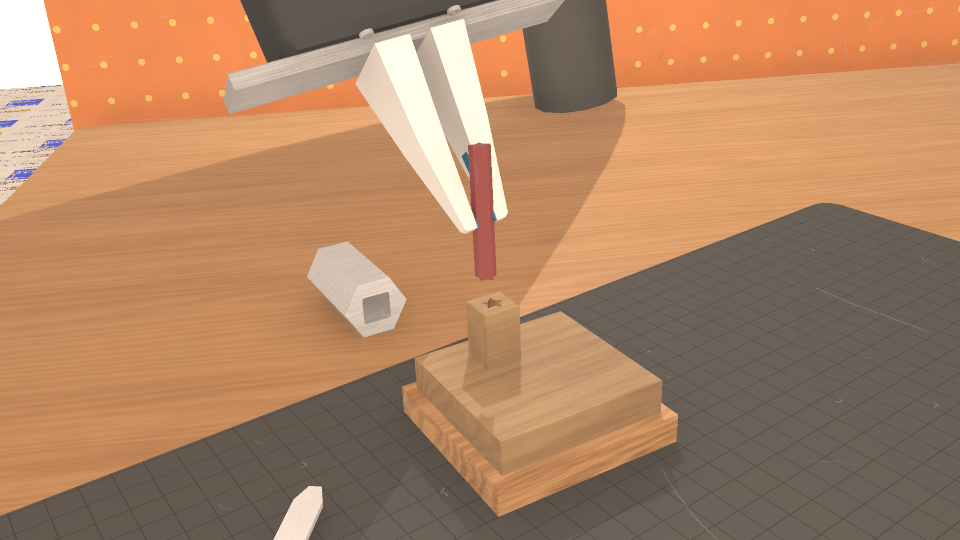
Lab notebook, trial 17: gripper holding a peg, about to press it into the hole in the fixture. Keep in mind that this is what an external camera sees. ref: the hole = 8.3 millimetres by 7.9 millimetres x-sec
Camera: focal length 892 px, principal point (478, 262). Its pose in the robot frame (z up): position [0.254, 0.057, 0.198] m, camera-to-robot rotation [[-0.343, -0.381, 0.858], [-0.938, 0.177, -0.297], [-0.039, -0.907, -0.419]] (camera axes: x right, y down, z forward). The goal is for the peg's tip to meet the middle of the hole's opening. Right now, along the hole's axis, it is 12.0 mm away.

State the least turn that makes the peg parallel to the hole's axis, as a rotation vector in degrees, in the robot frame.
[-1, -4, 0]

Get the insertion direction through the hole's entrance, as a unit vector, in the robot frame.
[0.00, 0.00, -1.00]

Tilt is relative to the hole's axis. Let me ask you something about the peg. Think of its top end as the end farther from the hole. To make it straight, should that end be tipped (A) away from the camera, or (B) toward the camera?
B

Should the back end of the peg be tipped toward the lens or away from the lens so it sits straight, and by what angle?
Toward the lens, 3.6°

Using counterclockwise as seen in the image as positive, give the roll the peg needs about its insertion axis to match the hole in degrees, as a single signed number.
8.7

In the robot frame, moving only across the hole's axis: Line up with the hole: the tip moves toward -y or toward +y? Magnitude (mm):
2.9 mm -y

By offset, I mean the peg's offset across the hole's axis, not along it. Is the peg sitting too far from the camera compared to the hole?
No

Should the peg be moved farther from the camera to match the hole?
Yes
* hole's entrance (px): (492, 303)
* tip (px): (486, 277)
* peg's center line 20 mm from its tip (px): (483, 224)
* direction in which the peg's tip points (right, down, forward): [0.05, 0.93, 0.36]
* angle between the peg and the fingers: 33.1 degrees
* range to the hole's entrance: 32.7 cm
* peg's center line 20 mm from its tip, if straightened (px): (484, 225)
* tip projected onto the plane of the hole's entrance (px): (487, 306)
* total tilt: 3.6 degrees
